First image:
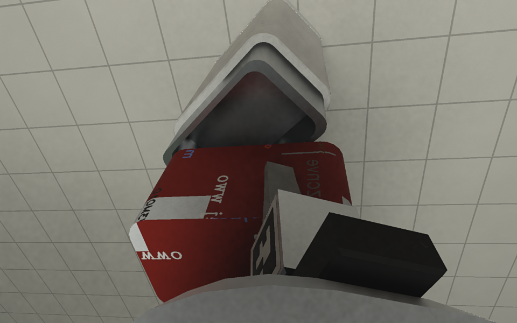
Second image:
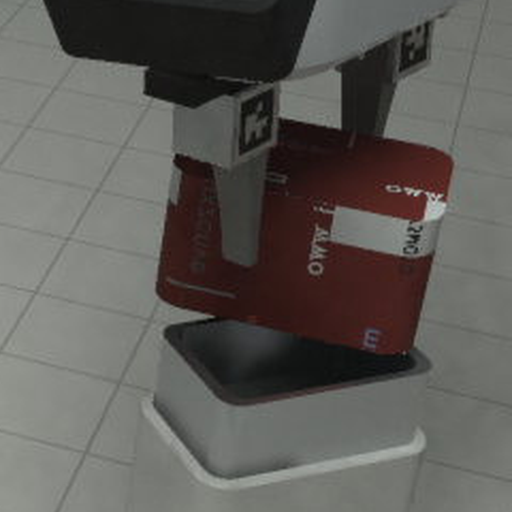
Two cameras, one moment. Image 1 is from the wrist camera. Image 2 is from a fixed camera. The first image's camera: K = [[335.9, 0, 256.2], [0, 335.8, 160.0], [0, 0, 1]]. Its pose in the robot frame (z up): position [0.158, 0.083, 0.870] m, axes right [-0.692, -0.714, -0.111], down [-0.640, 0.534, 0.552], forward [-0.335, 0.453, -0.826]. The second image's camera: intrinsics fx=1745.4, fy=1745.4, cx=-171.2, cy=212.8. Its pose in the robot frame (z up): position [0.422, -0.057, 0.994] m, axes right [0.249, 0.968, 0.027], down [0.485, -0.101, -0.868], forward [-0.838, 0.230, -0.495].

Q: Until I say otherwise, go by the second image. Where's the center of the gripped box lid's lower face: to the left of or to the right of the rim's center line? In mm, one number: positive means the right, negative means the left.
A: -3.8
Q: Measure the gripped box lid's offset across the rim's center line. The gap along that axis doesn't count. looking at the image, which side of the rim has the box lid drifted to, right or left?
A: left
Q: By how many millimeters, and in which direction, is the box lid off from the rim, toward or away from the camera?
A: 17.4 mm away from the camera
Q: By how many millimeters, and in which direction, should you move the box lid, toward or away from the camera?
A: 17.4 mm toward the camera
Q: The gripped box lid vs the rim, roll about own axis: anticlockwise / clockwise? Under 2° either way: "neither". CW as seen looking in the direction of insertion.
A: Clockwise
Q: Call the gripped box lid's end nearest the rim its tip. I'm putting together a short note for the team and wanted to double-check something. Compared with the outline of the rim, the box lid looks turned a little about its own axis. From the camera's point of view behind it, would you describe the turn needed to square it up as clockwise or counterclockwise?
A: Counterclockwise
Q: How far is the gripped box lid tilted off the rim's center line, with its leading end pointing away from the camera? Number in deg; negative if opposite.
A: 0
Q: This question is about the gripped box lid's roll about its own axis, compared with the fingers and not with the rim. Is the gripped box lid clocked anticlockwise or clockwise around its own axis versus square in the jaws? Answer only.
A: Anticlockwise
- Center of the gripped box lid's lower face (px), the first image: (258, 190)
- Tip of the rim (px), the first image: (239, 144)
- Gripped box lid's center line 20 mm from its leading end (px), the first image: (251, 230)
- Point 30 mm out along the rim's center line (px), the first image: (223, 199)
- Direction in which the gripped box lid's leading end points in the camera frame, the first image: [0.11, -0.55, 0.83]
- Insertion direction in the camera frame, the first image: [0.11, -0.55, 0.83]
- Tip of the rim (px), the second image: (296, 348)
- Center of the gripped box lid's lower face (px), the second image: (289, 290)
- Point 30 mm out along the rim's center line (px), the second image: (317, 236)
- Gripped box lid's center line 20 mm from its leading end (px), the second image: (303, 217)
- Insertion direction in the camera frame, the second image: [-0.03, 0.87, 0.50]
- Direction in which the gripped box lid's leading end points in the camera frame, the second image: [-0.03, 0.87, 0.50]
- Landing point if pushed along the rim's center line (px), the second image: (286, 307)
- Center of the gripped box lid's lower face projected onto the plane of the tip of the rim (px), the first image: (259, 182)
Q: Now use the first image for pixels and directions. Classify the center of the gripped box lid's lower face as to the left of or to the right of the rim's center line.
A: Right
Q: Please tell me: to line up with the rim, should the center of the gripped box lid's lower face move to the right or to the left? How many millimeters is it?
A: 10.2 mm left
